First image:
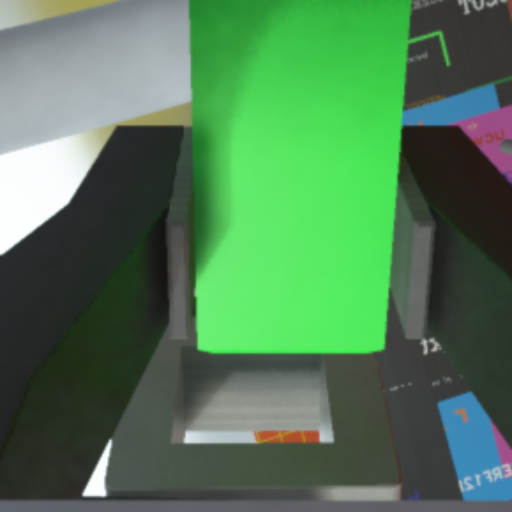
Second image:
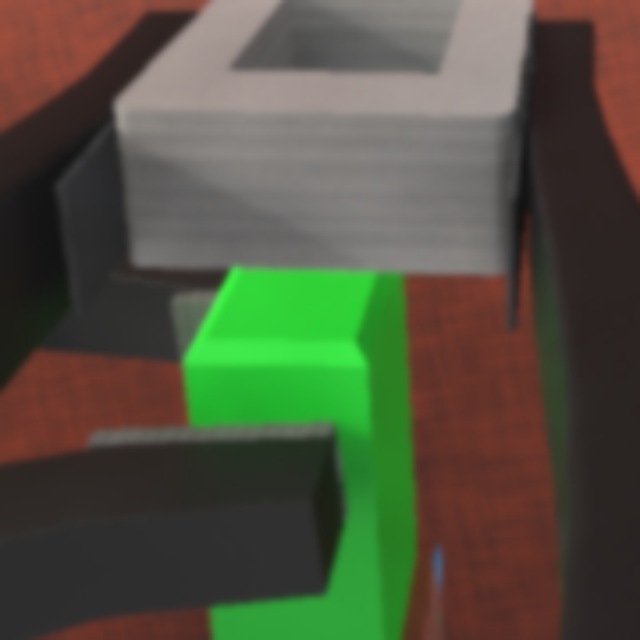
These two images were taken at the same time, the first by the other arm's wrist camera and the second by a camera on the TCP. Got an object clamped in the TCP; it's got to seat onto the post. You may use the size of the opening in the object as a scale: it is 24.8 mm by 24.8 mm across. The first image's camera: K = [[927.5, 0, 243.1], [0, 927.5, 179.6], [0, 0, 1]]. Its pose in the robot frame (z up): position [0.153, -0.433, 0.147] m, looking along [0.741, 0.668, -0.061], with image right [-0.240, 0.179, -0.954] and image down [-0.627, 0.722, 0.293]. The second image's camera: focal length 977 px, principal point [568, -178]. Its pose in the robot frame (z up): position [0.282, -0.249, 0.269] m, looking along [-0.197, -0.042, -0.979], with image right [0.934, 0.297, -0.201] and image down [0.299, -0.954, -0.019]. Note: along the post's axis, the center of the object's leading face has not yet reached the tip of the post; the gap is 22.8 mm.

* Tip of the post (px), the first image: [286, 310]
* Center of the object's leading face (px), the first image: [251, 390]
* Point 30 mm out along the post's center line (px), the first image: [282, 472]
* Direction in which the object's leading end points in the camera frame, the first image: [-0.01, -0.90, -0.44]
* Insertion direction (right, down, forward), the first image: [0.00, -0.90, -0.43]
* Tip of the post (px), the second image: [300, 287]
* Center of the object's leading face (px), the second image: [362, 164]
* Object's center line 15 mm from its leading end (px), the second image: [358, 59]
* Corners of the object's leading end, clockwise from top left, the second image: [254, 83], [535, 89], [513, 277], [123, 268]
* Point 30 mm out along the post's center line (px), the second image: [286, 96]
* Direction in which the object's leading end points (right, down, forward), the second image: [-0.01, 0.98, 0.21]
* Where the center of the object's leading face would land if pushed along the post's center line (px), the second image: [371, 312]
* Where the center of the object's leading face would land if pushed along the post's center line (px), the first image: [252, 270]
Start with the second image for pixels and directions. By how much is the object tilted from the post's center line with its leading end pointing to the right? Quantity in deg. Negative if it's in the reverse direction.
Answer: -1
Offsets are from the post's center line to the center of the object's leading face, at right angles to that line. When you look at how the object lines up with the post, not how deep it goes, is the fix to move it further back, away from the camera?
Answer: Yes
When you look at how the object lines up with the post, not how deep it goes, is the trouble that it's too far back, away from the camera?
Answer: No
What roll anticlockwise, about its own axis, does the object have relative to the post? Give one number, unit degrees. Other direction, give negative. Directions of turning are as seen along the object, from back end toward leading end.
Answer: 0
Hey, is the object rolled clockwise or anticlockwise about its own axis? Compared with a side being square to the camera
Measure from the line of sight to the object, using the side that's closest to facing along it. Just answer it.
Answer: Clockwise
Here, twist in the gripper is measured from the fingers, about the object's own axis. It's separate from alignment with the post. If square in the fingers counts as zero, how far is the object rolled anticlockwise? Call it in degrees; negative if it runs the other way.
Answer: 0
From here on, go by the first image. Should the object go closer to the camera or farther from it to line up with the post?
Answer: Closer
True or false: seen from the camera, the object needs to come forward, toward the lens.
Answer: True
